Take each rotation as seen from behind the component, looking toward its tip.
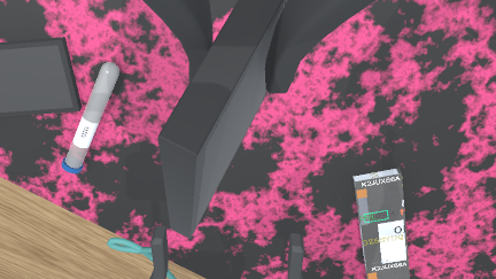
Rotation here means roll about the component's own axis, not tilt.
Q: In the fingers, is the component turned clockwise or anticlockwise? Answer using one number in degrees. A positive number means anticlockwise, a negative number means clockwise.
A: -28

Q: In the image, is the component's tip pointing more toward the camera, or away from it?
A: Away
